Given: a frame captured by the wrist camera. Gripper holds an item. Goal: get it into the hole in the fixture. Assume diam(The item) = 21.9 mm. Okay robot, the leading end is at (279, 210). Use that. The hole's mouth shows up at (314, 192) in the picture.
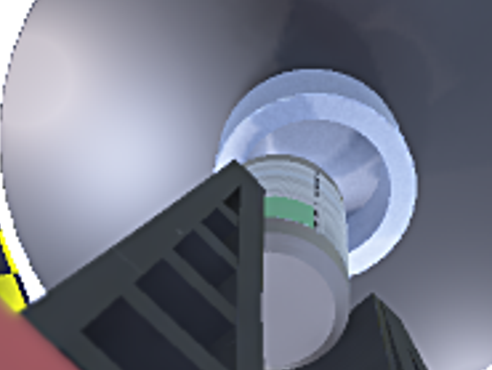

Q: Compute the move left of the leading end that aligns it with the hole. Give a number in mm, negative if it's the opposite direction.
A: -6.2
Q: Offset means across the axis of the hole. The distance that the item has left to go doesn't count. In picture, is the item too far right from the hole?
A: No
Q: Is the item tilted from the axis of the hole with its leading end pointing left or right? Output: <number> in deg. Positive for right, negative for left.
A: 3
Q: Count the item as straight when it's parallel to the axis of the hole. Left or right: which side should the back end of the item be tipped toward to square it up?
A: Right
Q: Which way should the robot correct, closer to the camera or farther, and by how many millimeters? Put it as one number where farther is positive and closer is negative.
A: +1.3 mm
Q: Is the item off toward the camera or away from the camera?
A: toward the camera
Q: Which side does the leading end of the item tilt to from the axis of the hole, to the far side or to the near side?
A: Near side
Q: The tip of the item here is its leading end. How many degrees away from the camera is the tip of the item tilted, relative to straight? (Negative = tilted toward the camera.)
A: -2°
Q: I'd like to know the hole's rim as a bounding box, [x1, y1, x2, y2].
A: [238, 119, 390, 260]
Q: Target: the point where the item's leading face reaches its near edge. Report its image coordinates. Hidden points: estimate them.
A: (276, 161)
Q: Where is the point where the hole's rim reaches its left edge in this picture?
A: (238, 195)
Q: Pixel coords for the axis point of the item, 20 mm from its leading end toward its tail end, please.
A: (273, 261)
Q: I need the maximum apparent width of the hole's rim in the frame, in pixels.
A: 153
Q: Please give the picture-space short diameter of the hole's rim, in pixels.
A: 141
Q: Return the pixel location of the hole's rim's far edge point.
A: (317, 261)
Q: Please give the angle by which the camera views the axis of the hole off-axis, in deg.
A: 19
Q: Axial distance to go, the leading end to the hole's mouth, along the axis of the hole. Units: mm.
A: 12.3 mm
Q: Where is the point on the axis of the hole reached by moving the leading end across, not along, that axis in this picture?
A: (317, 215)
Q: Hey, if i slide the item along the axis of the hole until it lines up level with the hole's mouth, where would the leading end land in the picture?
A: (279, 187)
